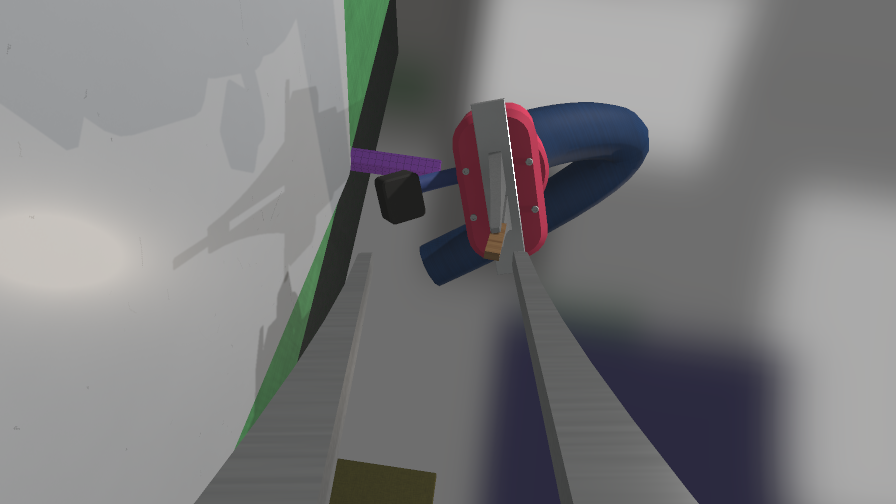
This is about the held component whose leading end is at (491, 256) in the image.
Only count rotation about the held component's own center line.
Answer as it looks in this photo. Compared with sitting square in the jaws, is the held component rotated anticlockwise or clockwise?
Clockwise
